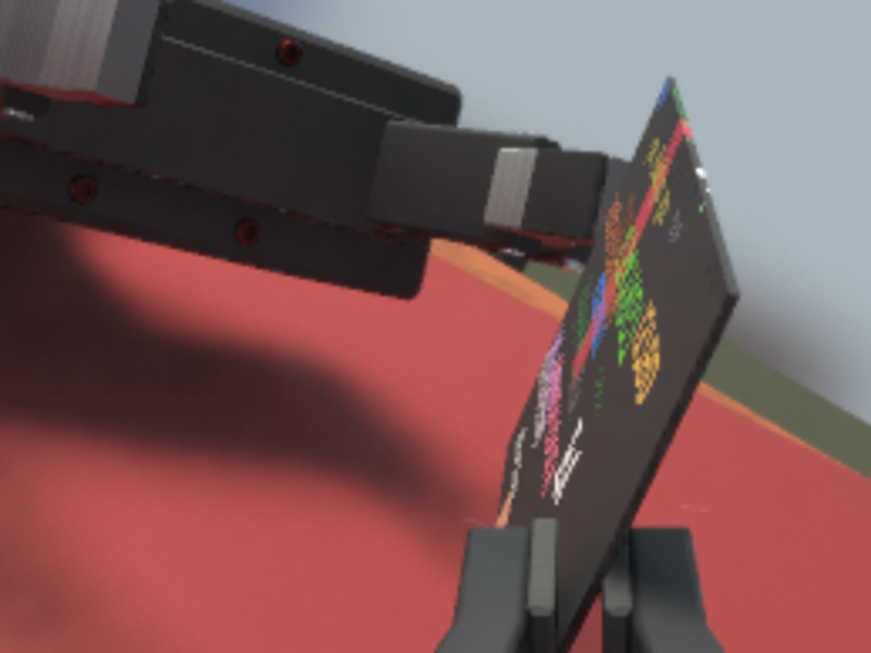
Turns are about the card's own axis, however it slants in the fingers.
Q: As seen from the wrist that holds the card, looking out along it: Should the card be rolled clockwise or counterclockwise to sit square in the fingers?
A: Counterclockwise
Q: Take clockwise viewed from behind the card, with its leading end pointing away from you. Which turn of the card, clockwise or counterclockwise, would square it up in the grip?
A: Counterclockwise
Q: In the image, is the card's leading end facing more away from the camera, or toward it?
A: Away
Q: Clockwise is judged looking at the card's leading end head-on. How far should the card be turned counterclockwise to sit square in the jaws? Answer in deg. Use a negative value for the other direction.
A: -22
